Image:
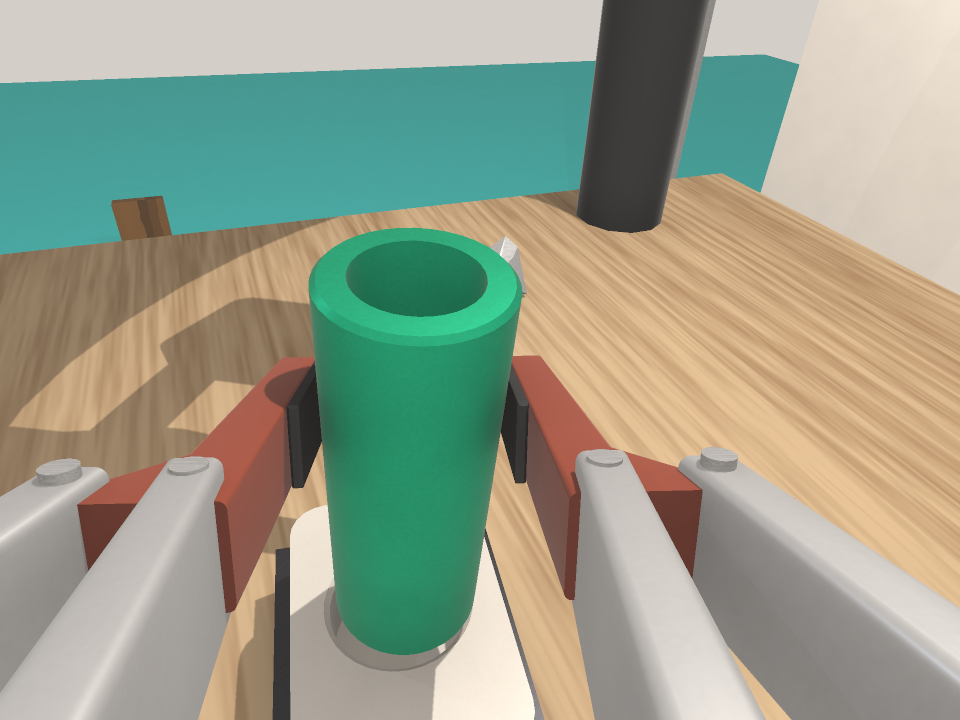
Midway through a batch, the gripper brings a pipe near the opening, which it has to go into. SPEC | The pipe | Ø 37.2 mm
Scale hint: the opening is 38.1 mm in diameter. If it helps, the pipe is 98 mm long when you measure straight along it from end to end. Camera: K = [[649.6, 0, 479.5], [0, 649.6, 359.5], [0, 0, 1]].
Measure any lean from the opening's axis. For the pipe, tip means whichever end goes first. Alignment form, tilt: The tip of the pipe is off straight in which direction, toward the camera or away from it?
The tip is off straight by 4° away from the camera.
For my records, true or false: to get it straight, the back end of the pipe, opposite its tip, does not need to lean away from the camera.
False
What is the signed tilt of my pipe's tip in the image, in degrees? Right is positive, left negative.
-2°
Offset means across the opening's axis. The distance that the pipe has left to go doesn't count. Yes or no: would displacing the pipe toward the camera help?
No
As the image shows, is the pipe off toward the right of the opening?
Yes
